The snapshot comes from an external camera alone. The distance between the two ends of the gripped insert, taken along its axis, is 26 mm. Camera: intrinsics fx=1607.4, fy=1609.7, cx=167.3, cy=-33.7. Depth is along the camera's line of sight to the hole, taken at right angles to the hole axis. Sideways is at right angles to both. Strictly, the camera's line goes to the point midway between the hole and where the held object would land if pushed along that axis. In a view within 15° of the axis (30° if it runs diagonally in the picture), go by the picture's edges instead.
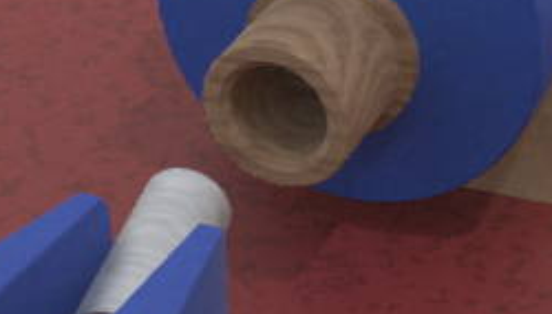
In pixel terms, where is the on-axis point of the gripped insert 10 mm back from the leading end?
(161, 258)
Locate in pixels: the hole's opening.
(274, 117)
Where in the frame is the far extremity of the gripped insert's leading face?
(165, 232)
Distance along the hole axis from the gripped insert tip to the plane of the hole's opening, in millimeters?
24.8 mm
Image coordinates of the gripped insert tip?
(187, 206)
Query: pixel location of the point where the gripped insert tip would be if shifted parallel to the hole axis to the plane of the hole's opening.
(273, 108)
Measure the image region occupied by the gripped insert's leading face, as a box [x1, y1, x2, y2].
[144, 168, 231, 242]
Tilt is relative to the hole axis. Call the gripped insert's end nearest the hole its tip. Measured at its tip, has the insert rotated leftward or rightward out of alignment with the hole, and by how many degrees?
Leftward, 9°
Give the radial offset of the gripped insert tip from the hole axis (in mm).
1.4
